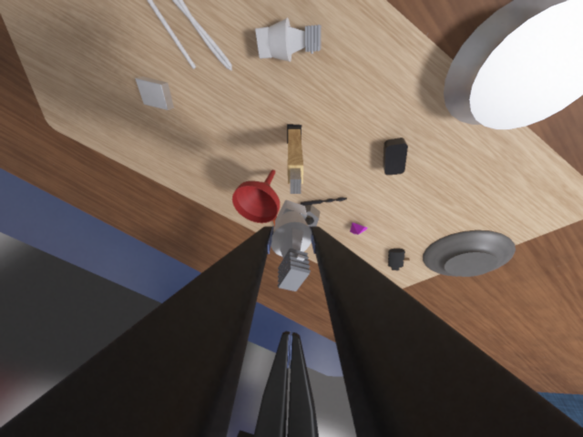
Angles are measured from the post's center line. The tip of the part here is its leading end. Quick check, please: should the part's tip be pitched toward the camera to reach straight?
Yes
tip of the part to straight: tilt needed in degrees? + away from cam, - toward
-7°
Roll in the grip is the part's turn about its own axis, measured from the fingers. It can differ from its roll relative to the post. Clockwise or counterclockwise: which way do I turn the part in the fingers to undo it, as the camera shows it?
counterclockwise
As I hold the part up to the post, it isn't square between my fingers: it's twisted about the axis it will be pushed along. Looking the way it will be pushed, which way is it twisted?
Clockwise
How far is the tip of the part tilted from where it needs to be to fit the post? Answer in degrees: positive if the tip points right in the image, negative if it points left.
-2°
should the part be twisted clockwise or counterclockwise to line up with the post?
counterclockwise
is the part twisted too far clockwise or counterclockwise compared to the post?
clockwise
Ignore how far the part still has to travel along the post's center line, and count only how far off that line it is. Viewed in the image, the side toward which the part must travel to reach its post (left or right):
Right
